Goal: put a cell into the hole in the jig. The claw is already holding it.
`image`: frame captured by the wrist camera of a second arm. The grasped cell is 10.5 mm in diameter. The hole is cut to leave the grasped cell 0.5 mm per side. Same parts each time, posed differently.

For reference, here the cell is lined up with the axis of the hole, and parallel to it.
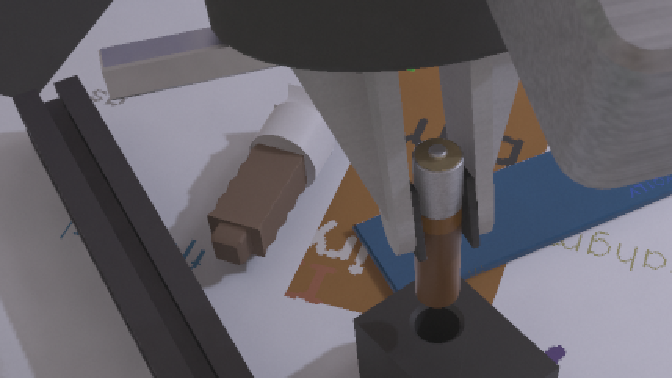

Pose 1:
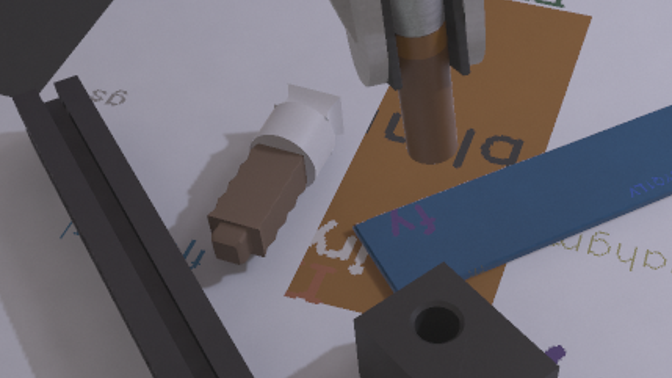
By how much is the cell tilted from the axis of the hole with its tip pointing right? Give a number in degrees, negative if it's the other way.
6
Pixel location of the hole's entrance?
(437, 322)

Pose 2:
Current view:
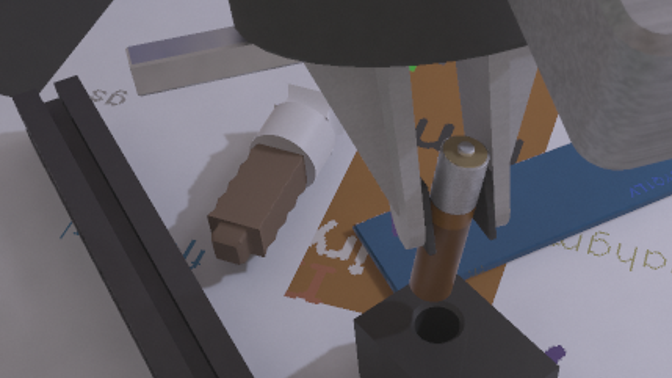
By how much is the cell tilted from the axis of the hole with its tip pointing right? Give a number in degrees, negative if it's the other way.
-10
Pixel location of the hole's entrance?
(437, 322)

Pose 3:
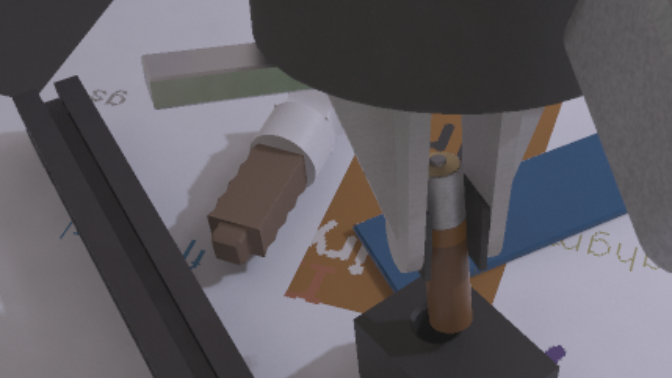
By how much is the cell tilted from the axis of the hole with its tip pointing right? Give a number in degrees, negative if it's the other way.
4
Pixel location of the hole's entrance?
(437, 322)

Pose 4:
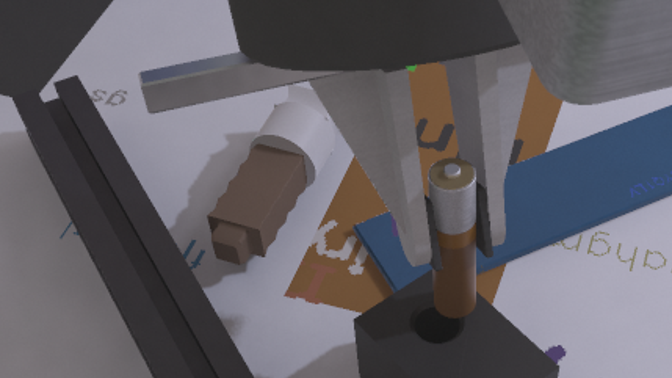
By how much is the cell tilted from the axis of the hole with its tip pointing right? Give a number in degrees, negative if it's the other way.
2
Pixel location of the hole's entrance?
(437, 322)

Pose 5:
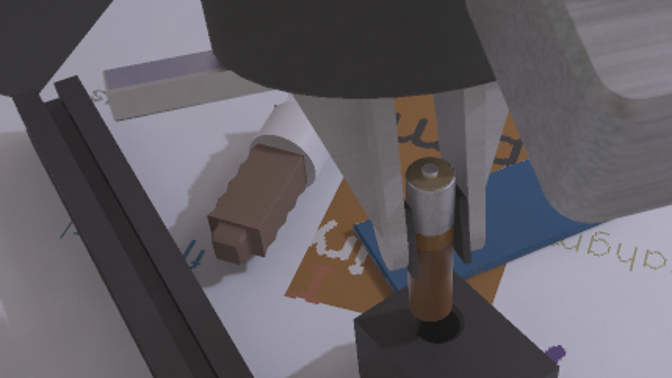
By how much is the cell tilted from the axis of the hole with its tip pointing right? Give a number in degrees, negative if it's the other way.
0
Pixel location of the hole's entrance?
(437, 322)

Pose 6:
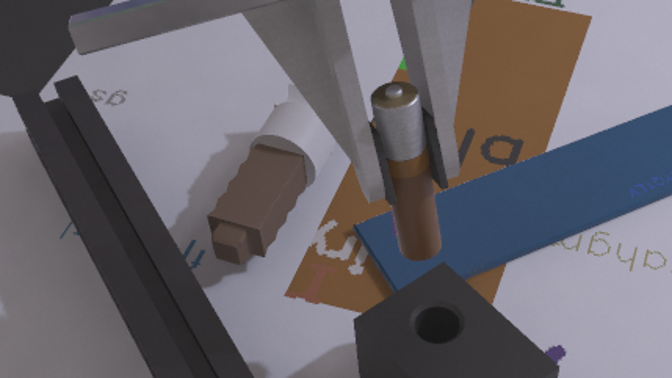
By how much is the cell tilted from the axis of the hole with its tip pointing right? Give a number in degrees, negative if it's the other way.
7
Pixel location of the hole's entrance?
(437, 322)

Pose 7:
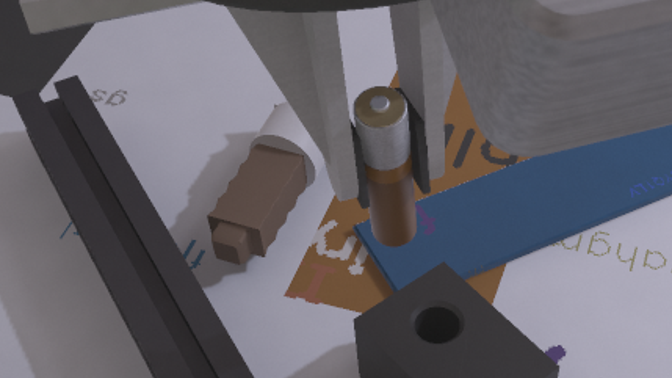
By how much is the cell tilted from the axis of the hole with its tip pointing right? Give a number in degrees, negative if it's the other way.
2
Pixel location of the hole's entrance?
(437, 322)
